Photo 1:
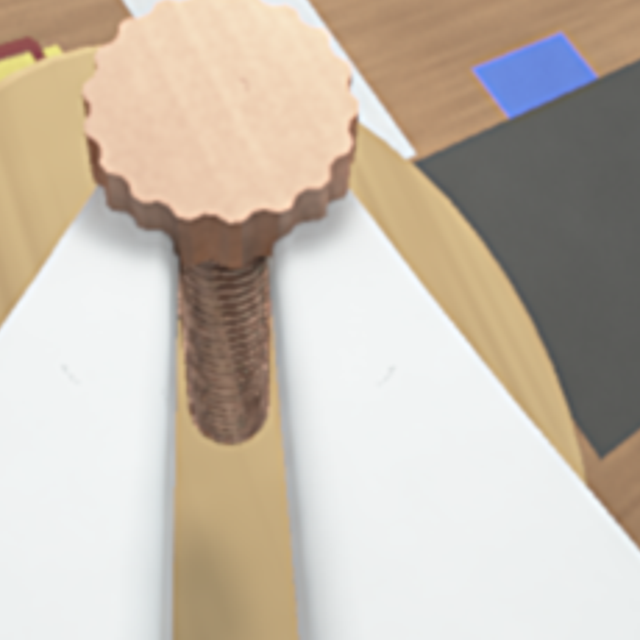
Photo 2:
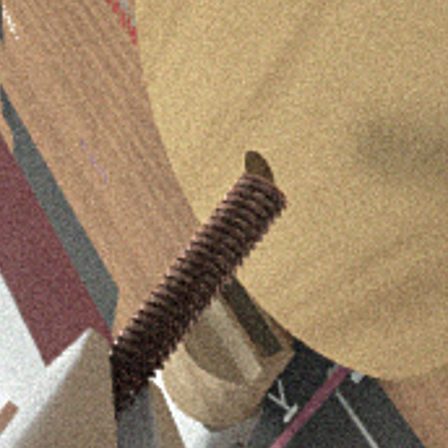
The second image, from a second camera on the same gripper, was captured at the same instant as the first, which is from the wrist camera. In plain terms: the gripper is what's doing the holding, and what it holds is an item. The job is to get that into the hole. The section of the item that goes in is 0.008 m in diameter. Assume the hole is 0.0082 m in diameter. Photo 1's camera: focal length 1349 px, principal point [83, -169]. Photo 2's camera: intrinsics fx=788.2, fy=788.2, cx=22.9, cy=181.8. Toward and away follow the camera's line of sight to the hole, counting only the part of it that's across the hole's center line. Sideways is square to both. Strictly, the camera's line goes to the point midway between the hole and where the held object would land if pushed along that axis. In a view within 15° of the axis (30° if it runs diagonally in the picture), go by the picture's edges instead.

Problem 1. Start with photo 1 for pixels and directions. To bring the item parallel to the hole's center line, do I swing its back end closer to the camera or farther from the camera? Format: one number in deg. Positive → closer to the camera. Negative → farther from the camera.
-21

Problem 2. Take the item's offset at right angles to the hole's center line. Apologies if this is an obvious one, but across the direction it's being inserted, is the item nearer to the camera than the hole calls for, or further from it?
nearer

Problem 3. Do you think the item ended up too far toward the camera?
Yes

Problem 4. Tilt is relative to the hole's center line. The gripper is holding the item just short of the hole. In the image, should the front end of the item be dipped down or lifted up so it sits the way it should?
up

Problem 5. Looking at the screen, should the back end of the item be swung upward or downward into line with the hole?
downward

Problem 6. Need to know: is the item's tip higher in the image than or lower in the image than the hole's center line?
lower

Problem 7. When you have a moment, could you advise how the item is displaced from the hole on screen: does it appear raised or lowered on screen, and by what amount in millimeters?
Lowered, 11.6 mm
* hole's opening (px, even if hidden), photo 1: [182, 284]
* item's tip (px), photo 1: [228, 405]
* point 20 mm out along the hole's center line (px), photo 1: [271, 195]
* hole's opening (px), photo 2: [259, 173]
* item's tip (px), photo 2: [264, 189]
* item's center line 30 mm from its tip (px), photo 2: [134, 358]
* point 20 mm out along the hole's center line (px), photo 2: [152, 217]
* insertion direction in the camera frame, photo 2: [0.91, -0.35, 0.22]
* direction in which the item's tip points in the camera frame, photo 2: [0.64, -0.75, 0.19]
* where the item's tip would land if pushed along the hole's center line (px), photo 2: [318, 167]
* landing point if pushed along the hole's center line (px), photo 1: [186, 439]
